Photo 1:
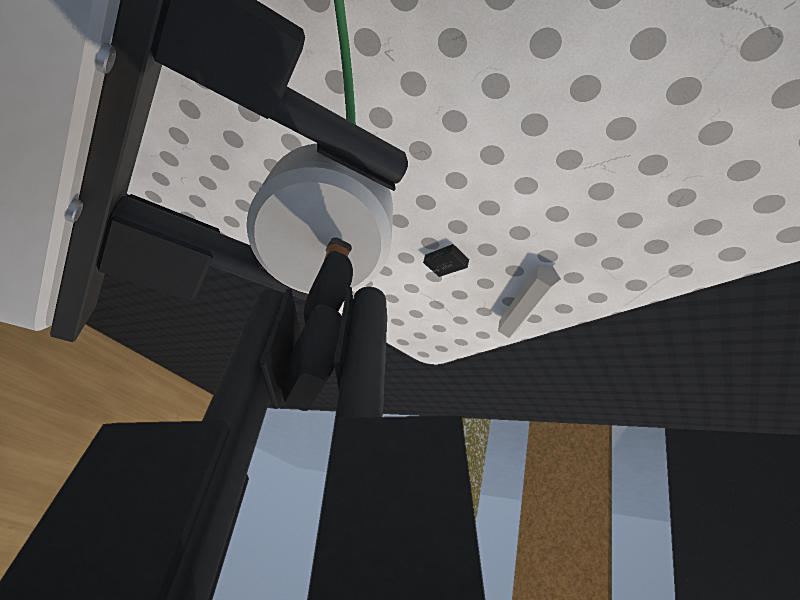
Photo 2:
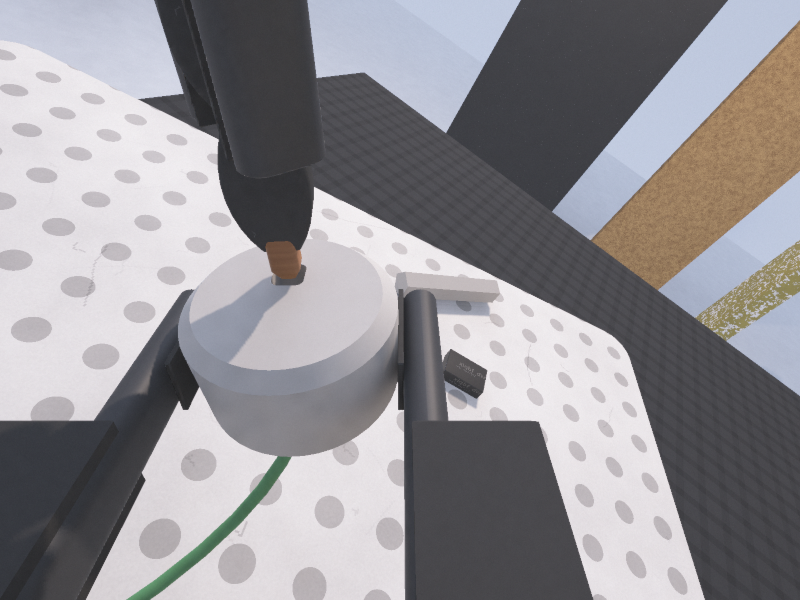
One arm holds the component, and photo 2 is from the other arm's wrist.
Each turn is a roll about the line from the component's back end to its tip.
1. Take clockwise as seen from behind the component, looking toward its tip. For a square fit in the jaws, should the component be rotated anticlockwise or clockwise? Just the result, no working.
anticlockwise
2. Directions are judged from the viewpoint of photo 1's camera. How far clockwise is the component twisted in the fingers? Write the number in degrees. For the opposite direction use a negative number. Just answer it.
29.5
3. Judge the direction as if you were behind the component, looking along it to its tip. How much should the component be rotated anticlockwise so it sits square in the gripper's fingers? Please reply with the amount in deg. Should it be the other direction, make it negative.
29.5
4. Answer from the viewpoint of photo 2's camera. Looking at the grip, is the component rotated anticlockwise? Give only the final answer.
no
